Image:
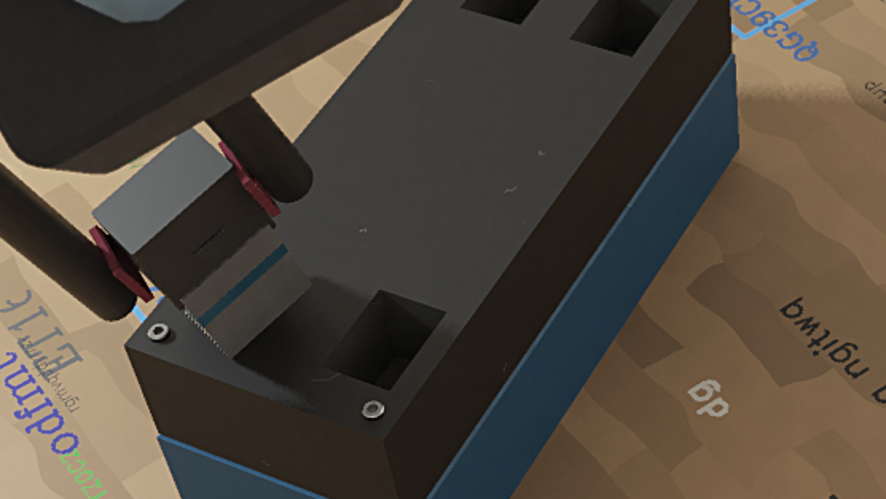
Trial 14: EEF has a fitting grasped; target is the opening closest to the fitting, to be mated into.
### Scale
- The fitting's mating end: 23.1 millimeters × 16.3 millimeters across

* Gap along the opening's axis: 3.3 mm
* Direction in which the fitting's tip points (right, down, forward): [0.22, 0.44, 0.87]
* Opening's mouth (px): [384, 339]

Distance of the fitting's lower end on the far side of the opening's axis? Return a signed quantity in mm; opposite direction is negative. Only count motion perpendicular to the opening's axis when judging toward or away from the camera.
17.3

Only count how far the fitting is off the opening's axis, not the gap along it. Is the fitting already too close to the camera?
No
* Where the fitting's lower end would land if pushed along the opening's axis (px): [253, 312]
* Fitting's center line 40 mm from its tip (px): [170, 200]

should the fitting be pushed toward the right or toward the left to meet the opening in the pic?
toward the right

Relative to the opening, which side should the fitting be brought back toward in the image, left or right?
Right
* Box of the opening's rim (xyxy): [321, 289, 447, 391]

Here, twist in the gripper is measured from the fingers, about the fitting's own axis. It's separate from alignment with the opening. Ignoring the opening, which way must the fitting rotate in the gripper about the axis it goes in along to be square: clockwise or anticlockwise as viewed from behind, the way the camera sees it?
clockwise

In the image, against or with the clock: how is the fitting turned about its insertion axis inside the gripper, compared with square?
against the clock

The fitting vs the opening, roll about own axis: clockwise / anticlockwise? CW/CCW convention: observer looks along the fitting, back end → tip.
Clockwise

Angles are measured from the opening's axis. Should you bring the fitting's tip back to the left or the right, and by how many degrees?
The left, 12°

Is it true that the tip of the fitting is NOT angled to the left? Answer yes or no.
yes

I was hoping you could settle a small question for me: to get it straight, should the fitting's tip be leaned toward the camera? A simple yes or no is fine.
Yes

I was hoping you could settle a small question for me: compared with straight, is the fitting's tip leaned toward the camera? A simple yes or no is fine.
No
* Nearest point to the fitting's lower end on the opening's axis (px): [382, 328]

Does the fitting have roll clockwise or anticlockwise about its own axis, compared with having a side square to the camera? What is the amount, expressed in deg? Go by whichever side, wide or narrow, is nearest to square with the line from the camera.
Anticlockwise, 6 degrees
